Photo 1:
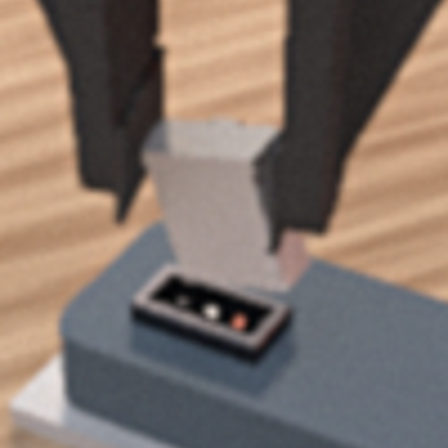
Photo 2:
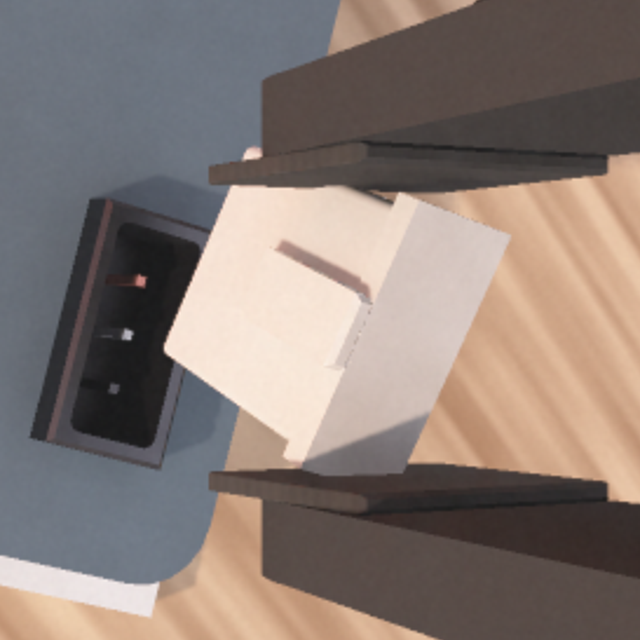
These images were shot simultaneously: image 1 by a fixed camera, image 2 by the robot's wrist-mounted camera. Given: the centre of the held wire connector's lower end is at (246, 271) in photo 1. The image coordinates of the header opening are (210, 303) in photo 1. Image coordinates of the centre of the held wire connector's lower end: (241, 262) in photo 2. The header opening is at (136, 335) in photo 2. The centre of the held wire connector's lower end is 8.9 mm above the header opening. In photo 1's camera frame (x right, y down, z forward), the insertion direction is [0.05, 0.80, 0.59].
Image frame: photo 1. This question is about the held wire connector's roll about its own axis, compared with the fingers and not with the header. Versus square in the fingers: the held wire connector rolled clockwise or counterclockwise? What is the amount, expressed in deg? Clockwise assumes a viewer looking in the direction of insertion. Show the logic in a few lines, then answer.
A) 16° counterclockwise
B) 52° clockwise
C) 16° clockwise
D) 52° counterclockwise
Across its leading end, its midline runs from (195, 265) to (300, 278)
Square in the fingers, that would run from (188, 274) to (306, 268)
So it's rolled about 16° clockwise
=> C
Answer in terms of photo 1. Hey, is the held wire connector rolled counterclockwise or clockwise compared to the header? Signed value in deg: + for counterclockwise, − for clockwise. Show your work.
Across its leading end, its midline runs from (195, 265) to (300, 278)
Matched to the header, that would run from (194, 265) to (300, 277)
So it's rolled about 1° clockwise
=> -1
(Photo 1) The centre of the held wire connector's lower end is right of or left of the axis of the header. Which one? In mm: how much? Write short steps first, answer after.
Leading end at (246, 271), header at (210, 303)
Gap along the axis ≈ 8.9 mm
Pushed straight in, it lands at (246, 327)
Its miss has a component of 35.5 px right
Scale that way ≈ 7.84 px/mm
Offset = 35.5 / 7.84 = 4.5 mm
=> right, 4.5 mm
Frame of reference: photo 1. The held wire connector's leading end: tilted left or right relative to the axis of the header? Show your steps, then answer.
Leading end at (246, 271)
10 mm back along its center line: (226, 205)
If it were straight, that would be at (247, 205)
The difference has a component of 21.2 px left
At about 8.24 px/mm, that's 21.2 / 8.24 = 2.6 mm
Its tail end leans asin(2.6 / 10) = 15° that way, so its leading end points right
=> right
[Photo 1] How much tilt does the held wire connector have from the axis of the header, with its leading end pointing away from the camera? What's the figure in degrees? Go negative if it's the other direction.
-4
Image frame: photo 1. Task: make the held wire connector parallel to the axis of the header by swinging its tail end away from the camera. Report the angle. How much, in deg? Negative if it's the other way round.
-4
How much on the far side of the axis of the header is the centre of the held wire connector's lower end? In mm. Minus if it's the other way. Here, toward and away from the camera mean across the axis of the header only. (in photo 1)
-4.9
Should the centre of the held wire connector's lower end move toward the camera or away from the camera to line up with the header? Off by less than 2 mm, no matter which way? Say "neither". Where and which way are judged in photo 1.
away
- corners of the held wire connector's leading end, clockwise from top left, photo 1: (208, 249), (313, 262), (286, 294), (181, 280)
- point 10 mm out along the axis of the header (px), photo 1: (210, 241)
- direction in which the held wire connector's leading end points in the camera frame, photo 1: [0.30, 0.81, 0.50]
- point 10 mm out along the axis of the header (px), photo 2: (202, 343)
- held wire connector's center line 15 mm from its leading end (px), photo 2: (361, 328)
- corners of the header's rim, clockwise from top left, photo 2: (120, 219), (203, 244), (152, 450), (67, 429)
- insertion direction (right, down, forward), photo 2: [-0.32, -0.05, 0.94]
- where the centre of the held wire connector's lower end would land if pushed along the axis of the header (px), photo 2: (180, 261)
